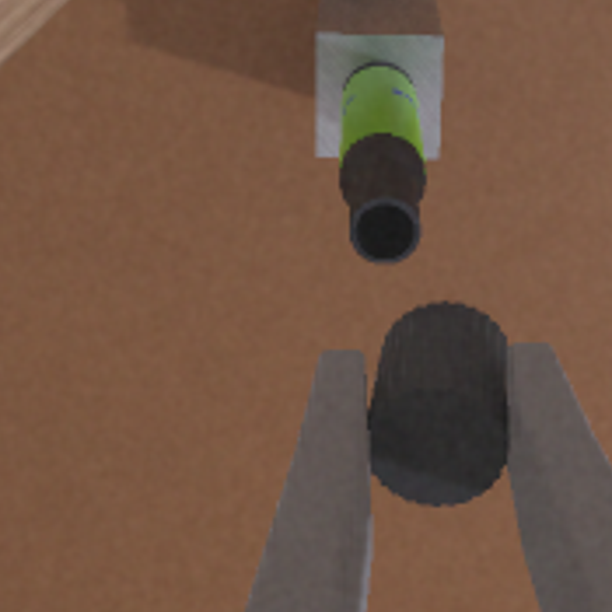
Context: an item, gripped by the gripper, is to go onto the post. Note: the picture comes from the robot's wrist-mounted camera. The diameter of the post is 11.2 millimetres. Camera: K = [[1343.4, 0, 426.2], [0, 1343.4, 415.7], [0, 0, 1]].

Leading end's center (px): [446, 359]
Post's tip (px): [385, 232]
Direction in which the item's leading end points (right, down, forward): [0.08, -0.55, 0.83]
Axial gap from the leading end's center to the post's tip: 34.3 mm
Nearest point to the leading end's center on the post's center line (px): [389, 331]
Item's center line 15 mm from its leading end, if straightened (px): [453, 415]
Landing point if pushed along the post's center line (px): [434, 257]

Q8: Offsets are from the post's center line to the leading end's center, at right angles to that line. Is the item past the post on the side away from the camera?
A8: Yes

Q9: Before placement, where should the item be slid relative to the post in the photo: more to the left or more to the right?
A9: It should be slid more to the left.

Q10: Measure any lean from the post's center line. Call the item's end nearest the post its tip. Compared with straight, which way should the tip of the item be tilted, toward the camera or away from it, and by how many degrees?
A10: Away from the camera, 3°

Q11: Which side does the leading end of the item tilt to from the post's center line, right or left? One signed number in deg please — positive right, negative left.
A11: 7

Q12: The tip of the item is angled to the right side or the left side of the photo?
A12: It is angled to the right side.
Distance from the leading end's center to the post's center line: 8.7 mm
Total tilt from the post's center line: 8°
